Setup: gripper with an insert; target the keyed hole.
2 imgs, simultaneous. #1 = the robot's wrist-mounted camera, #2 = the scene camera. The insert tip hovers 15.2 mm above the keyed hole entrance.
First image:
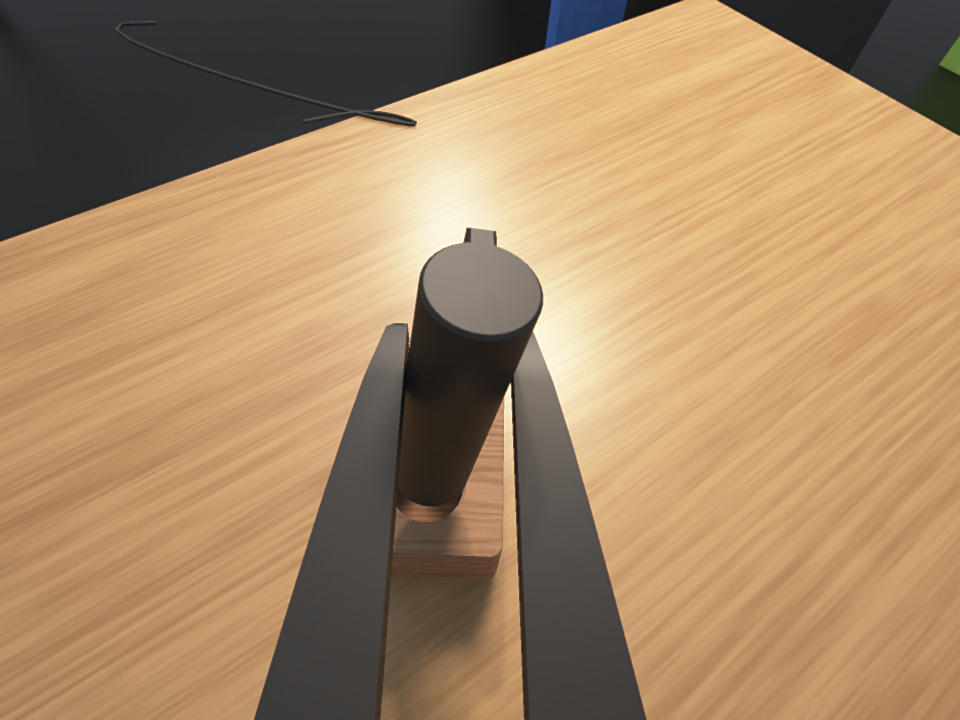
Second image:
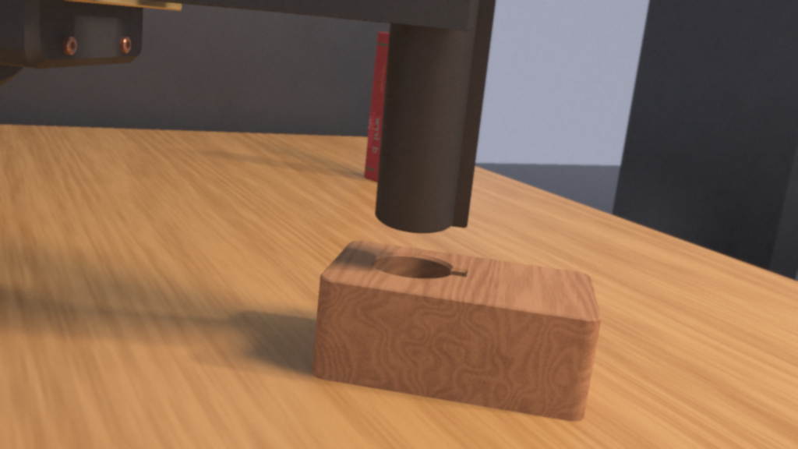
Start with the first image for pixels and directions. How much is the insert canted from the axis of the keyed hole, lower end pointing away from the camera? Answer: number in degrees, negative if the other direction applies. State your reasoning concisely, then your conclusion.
Lower end at (430, 470)
50 mm back along its center line: (452, 395)
If it were straight, that would be at (424, 393)
The difference has a component of 3.5 px towards the camera
At about 3.42 px/mm, that's 3.5 / 3.42 = 1.0 mm
Its tail end leans asin(1.0 / 50) = 1° that way, so its lower end points away from the camera
Final answer: 1

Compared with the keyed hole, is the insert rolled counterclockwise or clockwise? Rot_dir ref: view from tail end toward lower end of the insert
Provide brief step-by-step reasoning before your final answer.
Across its lower end, its midline runs from (395, 468) to (465, 472)
Matched to the keyed hole, that would run from (395, 467) to (465, 474)
So it's rolled about 2° counterclockwise
Final answer: Counterclockwise

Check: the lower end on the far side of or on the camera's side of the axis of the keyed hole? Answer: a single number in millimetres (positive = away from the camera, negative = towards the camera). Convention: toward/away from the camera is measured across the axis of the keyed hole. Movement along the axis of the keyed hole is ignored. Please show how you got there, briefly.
The first image: lower end at (430, 470), keyed hole at (427, 485)
The second image: lower end at (414, 218), keyed hole at (412, 264)
Let g be the gap along the axis, d the offset away from the first image's camera, and s the offset to the right in the first image
s ≈ 1.5 mm
In the first image it looks 4.7 mm out along the axis: 0.36 g + 0.93 d - 0.01 s = 4.7
In the second image it looks 14.1 mm out along the axis: 0.96 g + 0.02 d - 0.28 s = 14.1
Solving: g = 15.1 mm, d = -0.8 mm
Final answer: -0.8

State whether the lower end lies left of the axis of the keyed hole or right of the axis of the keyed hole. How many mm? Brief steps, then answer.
Lower end at (430, 470), keyed hole at (427, 485)
Gap along the axis ≈ 15.2 mm
Pushed straight in, it lands at (432, 487)
Its miss has a component of 4.5 px right
Scale that way ≈ 2.89 px/mm
Offset = 4.5 / 2.89 = 1.6 mm
Final answer: 1.6 mm right

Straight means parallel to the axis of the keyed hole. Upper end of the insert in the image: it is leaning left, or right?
right

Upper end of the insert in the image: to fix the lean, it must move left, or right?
left
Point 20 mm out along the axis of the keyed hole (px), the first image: (425, 462)
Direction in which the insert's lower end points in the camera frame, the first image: [-0.18, 0.54, 0.82]
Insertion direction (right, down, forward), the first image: [-0.04, 0.55, 0.83]
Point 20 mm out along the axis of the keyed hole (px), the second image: (419, 202)
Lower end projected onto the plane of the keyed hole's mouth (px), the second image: (409, 266)

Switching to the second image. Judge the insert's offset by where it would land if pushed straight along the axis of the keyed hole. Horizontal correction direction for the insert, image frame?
right

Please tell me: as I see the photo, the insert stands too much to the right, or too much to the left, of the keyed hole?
Too much to the left
